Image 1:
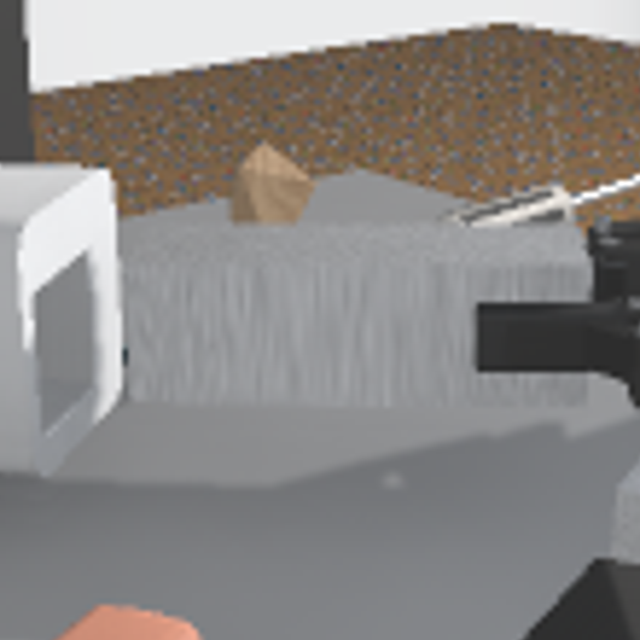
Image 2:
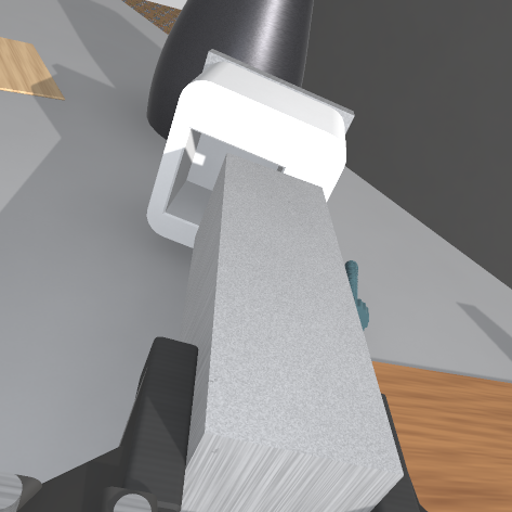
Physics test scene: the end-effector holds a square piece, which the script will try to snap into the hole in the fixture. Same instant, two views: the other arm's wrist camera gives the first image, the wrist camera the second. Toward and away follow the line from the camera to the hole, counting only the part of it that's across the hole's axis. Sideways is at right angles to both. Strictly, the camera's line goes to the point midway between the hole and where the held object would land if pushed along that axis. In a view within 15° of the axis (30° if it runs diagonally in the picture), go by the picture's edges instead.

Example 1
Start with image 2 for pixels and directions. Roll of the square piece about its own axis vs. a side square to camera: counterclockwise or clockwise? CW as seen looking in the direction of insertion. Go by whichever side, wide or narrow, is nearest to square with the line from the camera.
Clockwise
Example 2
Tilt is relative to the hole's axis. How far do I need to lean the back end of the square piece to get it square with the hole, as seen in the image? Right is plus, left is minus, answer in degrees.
-9°
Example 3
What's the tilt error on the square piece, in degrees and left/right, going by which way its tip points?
9° left
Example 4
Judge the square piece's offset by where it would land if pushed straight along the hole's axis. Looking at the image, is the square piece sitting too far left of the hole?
No
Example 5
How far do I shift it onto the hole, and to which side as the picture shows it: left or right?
13.1 mm to the left
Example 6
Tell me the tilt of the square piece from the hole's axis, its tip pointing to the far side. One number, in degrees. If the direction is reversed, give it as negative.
0
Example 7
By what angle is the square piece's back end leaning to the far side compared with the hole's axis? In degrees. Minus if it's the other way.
0
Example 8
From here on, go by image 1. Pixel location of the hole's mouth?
(66, 342)
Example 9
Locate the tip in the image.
(139, 310)
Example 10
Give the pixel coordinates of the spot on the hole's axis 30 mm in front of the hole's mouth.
(200, 352)
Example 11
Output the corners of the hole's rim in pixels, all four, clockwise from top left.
(33, 296), (89, 250), (97, 383), (43, 438)
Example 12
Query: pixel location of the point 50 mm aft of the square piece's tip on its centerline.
(367, 313)
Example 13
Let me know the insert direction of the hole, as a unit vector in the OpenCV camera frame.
[-0.94, -0.03, 0.33]
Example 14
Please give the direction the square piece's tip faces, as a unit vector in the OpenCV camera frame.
[-0.98, 0.00, 0.18]
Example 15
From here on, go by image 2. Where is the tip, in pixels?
(257, 212)
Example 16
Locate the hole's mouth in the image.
(221, 191)
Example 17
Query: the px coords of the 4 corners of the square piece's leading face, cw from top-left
(226, 152), (322, 187), (282, 264), (195, 237)
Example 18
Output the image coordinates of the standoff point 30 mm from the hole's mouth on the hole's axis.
(201, 232)
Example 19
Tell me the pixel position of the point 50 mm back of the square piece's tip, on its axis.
(261, 317)
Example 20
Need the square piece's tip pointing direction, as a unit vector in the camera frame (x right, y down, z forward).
[-0.05, -0.57, 0.82]
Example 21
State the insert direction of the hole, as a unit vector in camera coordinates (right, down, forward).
[0.10, -0.52, 0.85]
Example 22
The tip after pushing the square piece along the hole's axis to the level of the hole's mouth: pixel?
(261, 197)
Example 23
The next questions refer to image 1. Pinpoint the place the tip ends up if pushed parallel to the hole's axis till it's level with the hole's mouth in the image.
(87, 306)
